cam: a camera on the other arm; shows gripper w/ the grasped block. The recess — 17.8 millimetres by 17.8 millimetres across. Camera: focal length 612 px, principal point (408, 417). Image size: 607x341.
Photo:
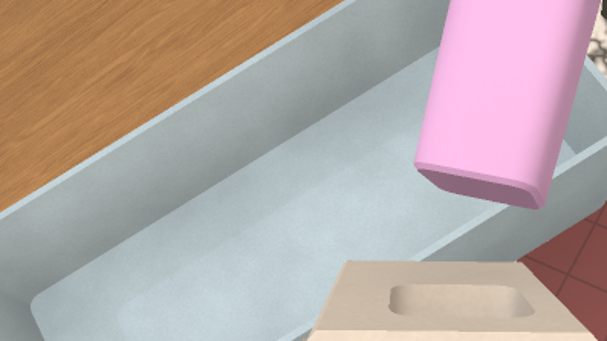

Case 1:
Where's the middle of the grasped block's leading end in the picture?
(480, 190)
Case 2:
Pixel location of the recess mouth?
(458, 299)
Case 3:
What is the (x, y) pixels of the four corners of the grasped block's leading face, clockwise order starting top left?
(412, 166), (528, 189), (541, 211), (442, 191)
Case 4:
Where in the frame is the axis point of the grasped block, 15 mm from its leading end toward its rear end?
(509, 76)
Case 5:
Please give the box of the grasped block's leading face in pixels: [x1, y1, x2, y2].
[412, 166, 541, 211]
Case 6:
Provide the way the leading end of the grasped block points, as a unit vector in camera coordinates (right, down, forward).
[-0.23, 0.95, 0.22]
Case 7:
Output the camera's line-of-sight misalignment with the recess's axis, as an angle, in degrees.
77
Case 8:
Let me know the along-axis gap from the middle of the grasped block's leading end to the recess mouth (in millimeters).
12.4
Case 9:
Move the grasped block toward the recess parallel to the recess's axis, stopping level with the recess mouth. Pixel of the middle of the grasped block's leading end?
(475, 278)
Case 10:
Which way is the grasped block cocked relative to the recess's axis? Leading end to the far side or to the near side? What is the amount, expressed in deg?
13° to the near side
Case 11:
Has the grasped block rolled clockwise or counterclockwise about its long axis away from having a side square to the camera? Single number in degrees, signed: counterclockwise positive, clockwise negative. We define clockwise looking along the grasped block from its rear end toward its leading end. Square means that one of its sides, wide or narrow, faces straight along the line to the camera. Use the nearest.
-14
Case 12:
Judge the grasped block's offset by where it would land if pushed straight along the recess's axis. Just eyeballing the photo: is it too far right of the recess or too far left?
It's too far right.
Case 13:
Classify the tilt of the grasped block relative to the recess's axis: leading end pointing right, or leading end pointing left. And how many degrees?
11° left
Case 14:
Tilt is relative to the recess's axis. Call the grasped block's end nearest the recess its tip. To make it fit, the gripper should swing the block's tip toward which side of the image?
Right
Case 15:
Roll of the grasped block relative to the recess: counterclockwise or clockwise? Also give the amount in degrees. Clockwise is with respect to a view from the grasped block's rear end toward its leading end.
20° clockwise
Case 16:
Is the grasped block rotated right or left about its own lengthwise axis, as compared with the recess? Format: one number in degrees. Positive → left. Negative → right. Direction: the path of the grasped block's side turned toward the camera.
20
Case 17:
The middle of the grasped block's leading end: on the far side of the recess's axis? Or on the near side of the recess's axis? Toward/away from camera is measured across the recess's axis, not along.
Far side
